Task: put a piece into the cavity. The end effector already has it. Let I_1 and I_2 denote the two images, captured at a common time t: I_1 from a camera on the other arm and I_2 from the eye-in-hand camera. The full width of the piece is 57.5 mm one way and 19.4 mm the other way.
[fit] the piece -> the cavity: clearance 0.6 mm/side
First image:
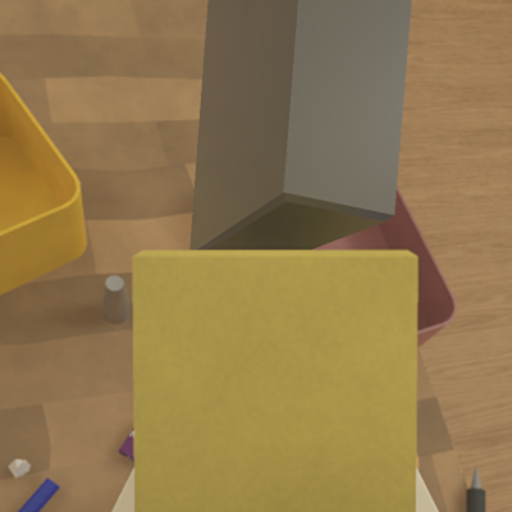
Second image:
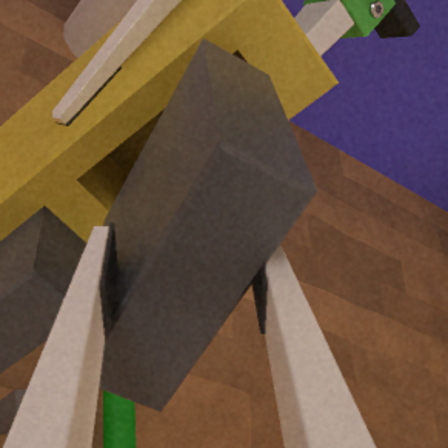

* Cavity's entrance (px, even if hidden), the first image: (264, 294)
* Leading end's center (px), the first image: (271, 243)
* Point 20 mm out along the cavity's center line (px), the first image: (264, 195)
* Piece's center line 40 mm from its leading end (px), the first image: (286, 41)
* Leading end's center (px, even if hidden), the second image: (182, 150)
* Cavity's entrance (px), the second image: (176, 143)
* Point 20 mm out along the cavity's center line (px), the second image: (181, 176)
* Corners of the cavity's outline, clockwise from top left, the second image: (76, 179), (237, 49), (281, 106), (123, 225)
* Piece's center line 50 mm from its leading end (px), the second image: (184, 241)
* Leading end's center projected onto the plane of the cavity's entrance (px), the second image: (179, 135)
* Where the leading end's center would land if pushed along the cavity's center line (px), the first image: (271, 292)
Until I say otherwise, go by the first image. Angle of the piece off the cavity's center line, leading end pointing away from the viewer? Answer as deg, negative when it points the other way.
-1
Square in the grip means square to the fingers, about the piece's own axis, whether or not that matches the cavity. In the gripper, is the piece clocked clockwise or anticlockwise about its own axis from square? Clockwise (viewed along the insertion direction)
Clockwise
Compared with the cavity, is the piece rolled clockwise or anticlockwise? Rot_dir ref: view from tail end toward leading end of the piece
Anticlockwise
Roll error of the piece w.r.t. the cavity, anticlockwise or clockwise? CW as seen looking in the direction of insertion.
Anticlockwise
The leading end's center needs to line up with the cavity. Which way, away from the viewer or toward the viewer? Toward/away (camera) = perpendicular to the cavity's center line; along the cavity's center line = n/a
Away
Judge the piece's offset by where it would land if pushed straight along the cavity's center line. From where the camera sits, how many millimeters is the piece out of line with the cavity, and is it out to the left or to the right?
1.4 mm, to the right
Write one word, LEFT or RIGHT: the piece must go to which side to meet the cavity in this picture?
LEFT
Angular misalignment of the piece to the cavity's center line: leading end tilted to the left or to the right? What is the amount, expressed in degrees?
Left, 4°
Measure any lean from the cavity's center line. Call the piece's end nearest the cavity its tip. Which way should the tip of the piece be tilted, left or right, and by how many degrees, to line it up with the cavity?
Right, 4 degrees
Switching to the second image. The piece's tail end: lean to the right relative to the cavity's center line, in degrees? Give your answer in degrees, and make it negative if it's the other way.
-3
